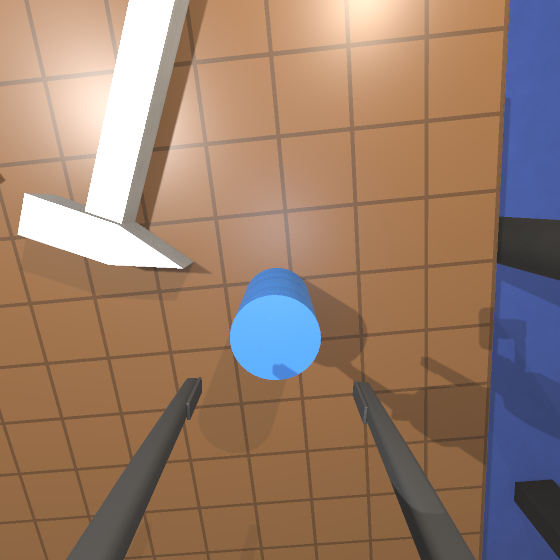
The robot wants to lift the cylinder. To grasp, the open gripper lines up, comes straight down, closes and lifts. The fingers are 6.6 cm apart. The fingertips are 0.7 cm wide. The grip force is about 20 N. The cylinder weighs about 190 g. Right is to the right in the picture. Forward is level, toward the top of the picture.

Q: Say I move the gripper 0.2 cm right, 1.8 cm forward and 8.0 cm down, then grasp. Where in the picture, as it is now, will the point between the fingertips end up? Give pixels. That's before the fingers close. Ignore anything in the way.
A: [282, 297]

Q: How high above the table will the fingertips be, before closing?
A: 6.7 cm

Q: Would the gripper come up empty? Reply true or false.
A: true

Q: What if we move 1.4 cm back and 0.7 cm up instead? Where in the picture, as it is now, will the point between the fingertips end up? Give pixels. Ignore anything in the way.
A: [277, 423]

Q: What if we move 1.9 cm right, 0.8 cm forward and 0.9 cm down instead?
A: [318, 359]

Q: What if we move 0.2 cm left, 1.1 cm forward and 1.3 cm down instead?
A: [272, 349]

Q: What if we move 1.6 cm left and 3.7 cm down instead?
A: [249, 350]

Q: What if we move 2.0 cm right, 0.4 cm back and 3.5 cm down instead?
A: [315, 358]

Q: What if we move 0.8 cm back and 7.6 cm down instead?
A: [278, 334]

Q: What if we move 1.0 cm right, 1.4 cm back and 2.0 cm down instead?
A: [296, 389]

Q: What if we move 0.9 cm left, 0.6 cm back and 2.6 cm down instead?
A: [260, 369]
